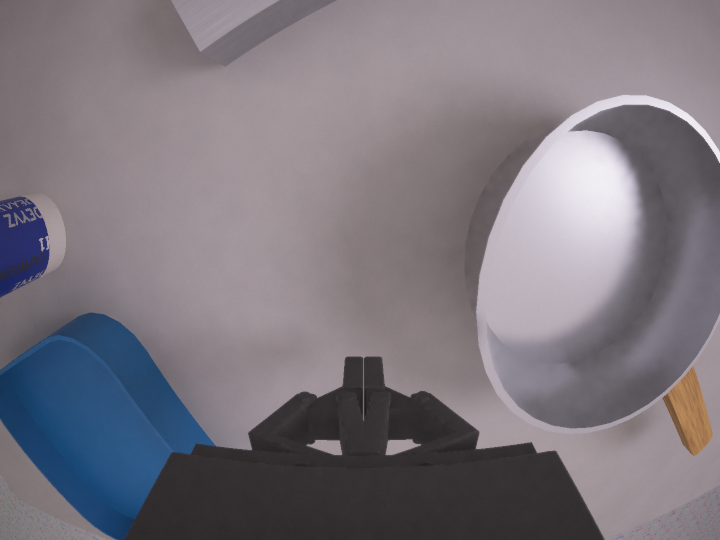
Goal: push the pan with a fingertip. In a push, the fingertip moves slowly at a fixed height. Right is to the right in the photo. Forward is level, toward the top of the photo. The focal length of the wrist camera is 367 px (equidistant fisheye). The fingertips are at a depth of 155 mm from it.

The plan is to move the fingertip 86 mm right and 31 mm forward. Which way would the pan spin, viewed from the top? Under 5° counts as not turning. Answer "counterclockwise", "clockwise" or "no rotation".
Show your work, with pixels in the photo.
The push goes from [363, 374] to [558, 305].
In the photo, it goes mostly right.
The center of mass is at [607, 273]. Projected to the push's height, it's at [620, 281].
The push's line passes through the center of mass.
Pushing right, through the center of mass, slides it with almost no turn.
Answer: no rotation
